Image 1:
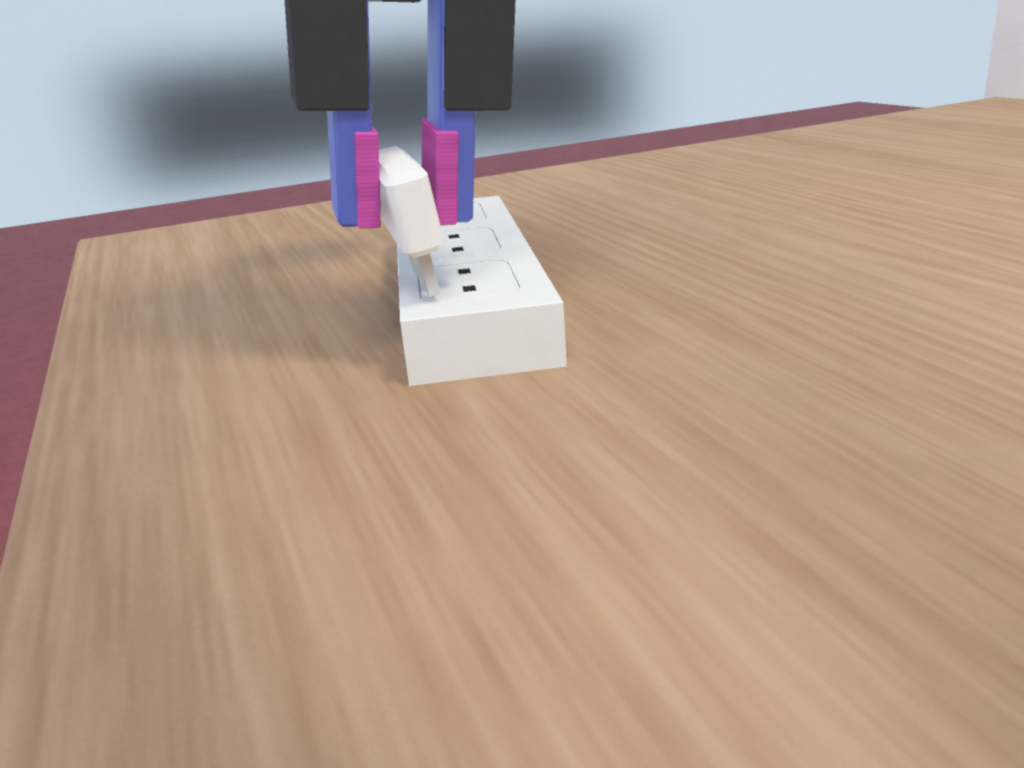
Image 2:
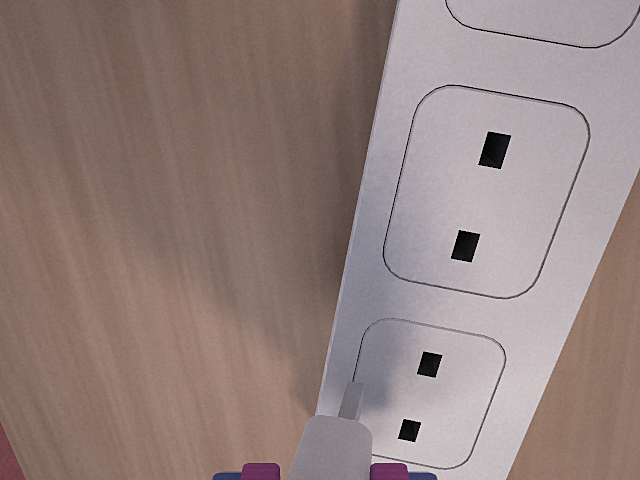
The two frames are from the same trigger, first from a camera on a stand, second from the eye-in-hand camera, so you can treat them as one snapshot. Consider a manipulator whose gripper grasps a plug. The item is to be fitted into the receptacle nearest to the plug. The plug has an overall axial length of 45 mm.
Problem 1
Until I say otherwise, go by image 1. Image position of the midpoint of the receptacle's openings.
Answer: [466, 279]

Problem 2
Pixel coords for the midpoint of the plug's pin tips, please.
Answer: [426, 283]

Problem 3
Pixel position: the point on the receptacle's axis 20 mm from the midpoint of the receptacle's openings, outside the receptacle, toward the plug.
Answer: [461, 226]

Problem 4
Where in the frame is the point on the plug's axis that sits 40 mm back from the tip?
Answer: [397, 175]

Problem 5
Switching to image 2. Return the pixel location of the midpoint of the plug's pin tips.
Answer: [355, 422]

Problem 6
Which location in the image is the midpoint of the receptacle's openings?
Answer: [419, 398]

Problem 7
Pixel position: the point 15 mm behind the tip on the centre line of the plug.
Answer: [343, 471]

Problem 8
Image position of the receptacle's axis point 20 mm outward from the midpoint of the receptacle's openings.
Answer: [426, 460]

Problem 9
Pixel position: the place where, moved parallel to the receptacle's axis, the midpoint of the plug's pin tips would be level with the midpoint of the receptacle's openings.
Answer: [355, 414]

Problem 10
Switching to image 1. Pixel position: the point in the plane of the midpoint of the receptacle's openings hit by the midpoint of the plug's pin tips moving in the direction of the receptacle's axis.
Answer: [427, 291]

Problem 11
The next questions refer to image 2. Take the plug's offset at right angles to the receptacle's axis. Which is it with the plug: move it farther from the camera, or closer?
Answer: Move it closer to the camera, 6 mm.

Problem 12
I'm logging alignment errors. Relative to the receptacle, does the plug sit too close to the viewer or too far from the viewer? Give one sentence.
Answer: It sits too far from the viewer.

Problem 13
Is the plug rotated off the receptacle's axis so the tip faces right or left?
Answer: Right

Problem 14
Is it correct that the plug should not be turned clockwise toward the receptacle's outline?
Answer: No

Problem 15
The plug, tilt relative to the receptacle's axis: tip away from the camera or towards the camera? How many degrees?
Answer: Towards, 3°

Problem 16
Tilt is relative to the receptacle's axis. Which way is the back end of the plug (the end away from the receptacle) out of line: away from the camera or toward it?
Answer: Away from the camera

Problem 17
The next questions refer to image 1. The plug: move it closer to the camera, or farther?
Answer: Farther
